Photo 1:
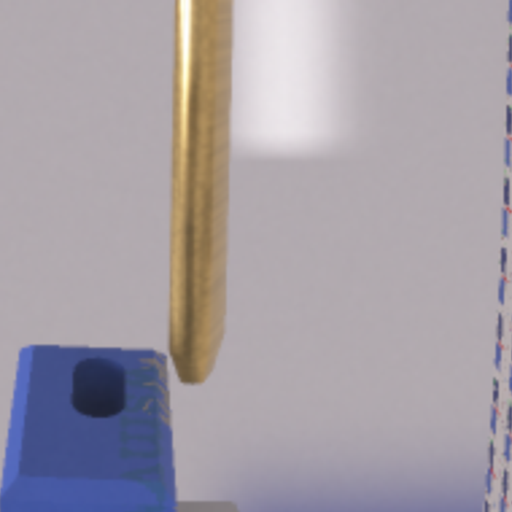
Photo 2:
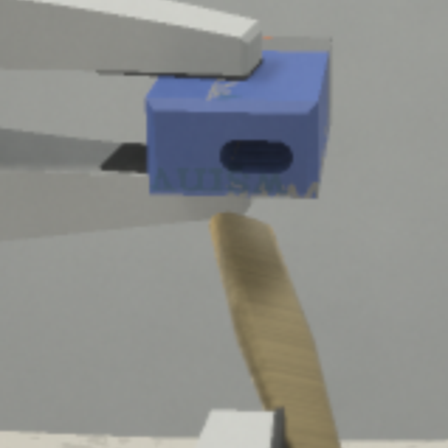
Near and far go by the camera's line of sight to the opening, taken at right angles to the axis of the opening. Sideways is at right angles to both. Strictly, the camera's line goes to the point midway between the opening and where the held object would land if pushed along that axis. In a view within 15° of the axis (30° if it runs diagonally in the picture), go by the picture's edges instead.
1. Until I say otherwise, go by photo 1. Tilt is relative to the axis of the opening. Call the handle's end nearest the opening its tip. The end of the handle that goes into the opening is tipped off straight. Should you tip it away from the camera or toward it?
away

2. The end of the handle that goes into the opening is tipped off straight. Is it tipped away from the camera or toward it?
toward

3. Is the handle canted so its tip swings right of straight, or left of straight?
Right

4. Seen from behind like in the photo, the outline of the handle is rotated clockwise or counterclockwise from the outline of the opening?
clockwise

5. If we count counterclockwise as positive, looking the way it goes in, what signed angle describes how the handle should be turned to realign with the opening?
18°

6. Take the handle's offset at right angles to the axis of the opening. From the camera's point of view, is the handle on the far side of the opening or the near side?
The near side

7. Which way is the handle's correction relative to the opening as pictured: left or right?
Left

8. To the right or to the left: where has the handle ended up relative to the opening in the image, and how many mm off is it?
To the right, 11 mm

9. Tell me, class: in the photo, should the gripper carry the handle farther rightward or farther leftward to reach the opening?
It should carry it farther leftward.
